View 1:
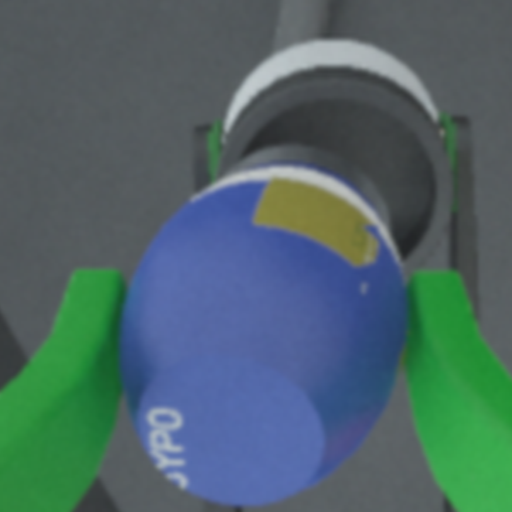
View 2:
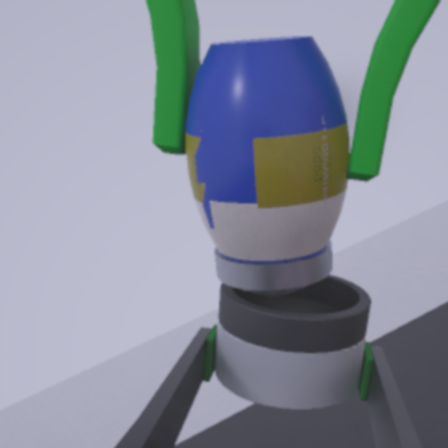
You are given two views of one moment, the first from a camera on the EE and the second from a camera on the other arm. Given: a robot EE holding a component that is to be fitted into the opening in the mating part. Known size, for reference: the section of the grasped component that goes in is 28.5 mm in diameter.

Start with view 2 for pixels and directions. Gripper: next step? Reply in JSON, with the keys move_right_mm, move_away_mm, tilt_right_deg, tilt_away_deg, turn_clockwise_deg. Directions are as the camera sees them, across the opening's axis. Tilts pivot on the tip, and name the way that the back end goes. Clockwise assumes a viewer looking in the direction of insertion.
{"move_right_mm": 5.2, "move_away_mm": 2.9, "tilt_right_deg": 8, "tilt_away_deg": 2, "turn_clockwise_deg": 0}
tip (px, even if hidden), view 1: (303, 217)
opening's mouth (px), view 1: (334, 195)
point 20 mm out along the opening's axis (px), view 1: (337, 251)
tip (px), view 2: (275, 287)
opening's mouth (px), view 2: (295, 290)
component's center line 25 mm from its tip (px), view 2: (269, 186)
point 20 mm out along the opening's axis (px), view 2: (304, 212)
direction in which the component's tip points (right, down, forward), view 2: [0.07, 0.90, 0.43]
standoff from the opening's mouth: 1.2 mm
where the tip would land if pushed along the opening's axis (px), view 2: (274, 292)
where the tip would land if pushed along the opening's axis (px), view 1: (303, 214)
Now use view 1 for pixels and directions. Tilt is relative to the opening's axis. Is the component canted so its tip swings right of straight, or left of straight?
Right
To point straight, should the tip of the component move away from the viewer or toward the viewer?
away
